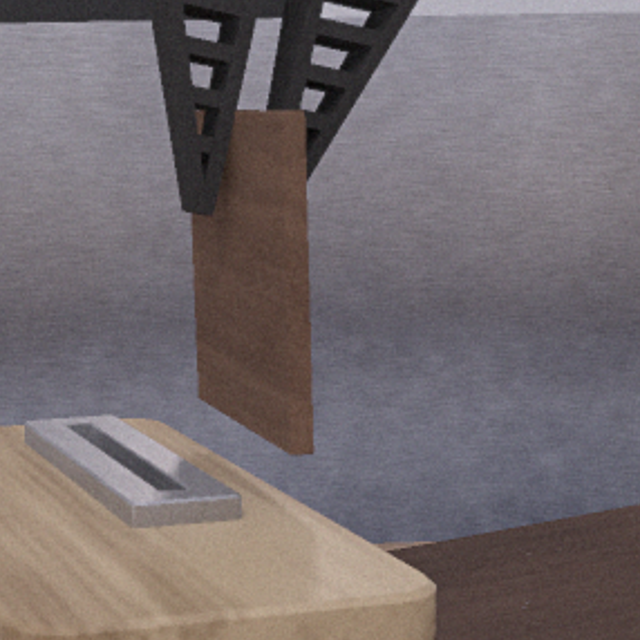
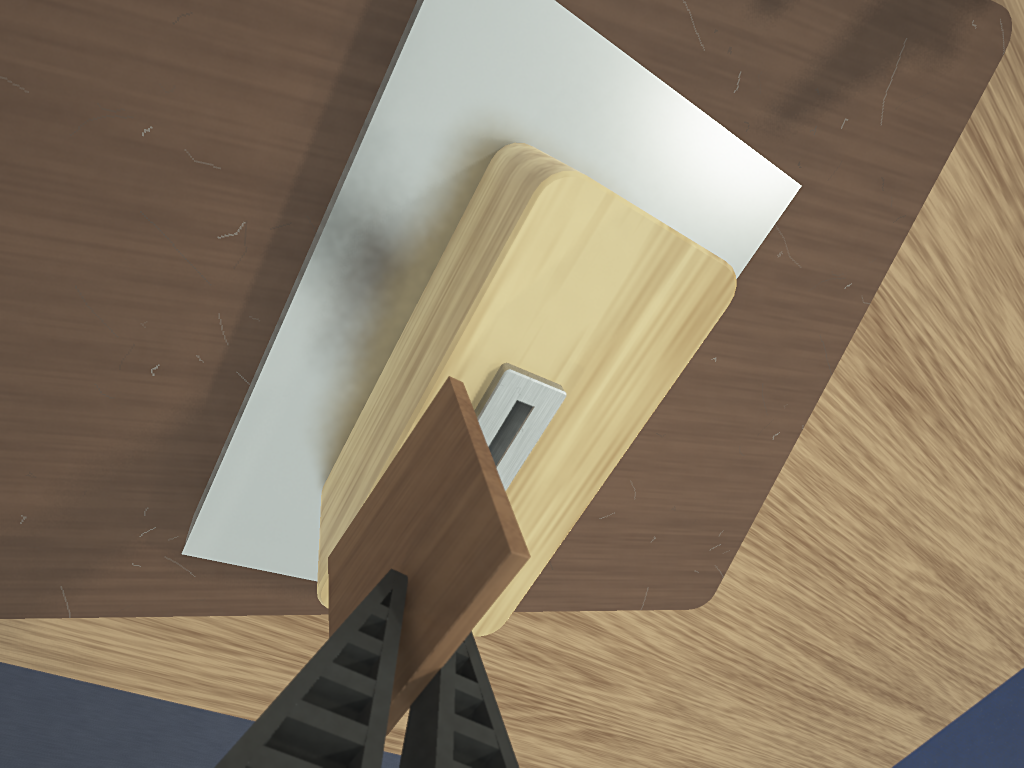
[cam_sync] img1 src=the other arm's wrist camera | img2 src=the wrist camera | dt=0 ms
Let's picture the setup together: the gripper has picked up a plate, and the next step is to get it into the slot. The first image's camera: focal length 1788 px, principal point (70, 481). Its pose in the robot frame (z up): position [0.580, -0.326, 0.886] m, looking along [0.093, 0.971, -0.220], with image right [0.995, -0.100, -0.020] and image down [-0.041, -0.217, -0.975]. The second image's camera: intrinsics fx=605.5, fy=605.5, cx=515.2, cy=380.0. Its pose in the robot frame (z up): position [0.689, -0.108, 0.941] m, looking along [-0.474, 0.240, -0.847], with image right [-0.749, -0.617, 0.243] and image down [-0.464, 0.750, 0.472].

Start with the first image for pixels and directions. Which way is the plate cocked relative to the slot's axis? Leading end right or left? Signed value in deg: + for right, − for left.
2

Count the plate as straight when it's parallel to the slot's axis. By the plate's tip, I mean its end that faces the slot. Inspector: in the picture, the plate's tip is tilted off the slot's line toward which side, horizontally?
Right

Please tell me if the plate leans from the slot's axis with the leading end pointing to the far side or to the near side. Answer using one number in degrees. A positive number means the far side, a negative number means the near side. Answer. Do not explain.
0

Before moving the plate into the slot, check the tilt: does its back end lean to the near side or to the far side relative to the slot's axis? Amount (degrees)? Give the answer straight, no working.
0 degrees

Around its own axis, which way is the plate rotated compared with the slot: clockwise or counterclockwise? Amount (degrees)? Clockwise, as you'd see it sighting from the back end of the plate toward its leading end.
4 degrees clockwise

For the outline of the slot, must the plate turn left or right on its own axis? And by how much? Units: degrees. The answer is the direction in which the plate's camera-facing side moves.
4 degrees right

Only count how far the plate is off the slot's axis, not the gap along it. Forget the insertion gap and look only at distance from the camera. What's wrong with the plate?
Too far from the camera.
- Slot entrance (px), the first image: (121, 453)
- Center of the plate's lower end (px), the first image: (251, 424)
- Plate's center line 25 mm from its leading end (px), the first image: (245, 271)
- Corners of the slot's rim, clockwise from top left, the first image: (65, 424), (89, 422), (189, 488), (160, 490)
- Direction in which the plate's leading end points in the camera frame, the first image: [0.06, 0.98, 0.21]
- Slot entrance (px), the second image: (469, 494)
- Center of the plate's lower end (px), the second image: (392, 473)
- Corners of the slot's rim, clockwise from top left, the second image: (517, 401), (533, 407), (427, 576), (412, 573)
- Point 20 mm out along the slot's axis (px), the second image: (486, 553)
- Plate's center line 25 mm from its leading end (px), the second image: (404, 556)
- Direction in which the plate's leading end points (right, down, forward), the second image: [-0.26, -0.49, 0.83]
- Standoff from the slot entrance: 3.7 mm
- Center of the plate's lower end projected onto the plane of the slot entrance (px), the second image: (390, 464)
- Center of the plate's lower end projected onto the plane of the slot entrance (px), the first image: (251, 446)

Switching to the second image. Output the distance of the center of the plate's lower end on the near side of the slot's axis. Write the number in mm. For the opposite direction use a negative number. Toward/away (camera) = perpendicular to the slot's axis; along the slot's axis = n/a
14.0

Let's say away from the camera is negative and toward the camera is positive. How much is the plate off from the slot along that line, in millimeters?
+14.0 mm
